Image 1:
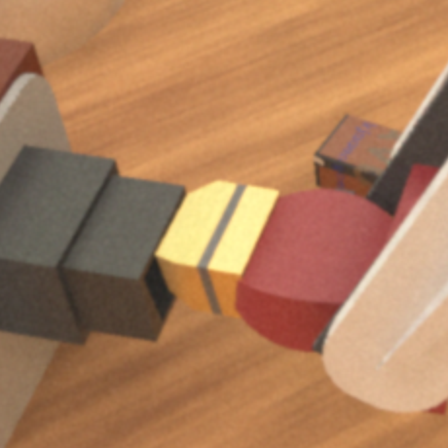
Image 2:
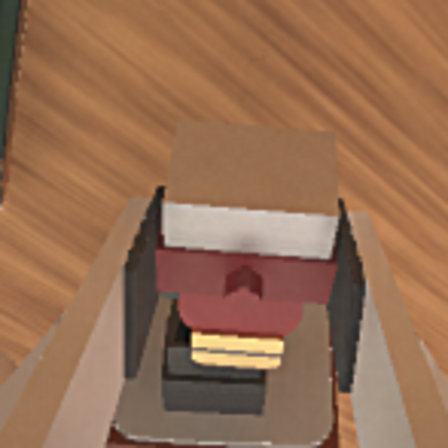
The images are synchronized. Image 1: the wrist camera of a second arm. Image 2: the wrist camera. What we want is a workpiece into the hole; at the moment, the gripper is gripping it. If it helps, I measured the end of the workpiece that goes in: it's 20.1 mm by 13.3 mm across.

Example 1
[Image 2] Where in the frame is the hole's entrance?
[216, 321]
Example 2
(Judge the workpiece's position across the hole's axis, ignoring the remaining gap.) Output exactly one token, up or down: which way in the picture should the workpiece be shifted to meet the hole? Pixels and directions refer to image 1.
down
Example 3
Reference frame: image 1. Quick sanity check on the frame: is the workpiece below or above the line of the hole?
Above
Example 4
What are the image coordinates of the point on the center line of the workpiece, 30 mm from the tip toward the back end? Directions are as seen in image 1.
[348, 274]
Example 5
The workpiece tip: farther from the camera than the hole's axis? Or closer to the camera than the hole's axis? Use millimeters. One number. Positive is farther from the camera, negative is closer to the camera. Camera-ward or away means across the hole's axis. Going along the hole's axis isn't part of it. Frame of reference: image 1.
-11
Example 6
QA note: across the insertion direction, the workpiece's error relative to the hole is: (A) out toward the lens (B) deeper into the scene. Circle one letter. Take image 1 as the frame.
A
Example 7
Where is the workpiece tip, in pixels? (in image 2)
[236, 348]
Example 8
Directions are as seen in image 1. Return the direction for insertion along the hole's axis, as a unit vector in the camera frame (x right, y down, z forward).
[-0.98, -0.17, 0.11]
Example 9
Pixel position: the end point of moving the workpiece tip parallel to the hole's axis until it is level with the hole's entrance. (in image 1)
[149, 240]
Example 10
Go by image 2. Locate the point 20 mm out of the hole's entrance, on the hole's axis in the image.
[217, 273]
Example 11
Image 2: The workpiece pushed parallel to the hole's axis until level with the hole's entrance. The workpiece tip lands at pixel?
[235, 359]
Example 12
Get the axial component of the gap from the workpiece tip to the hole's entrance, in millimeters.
5 mm
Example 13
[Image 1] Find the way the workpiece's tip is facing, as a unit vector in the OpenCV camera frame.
[-0.98, -0.18, 0.12]
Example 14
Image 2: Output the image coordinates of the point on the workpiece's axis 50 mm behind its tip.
[249, 209]
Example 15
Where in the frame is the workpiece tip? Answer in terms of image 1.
[177, 245]
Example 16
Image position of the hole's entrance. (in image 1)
[170, 263]
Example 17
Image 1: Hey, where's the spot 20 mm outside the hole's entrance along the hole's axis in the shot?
[278, 281]
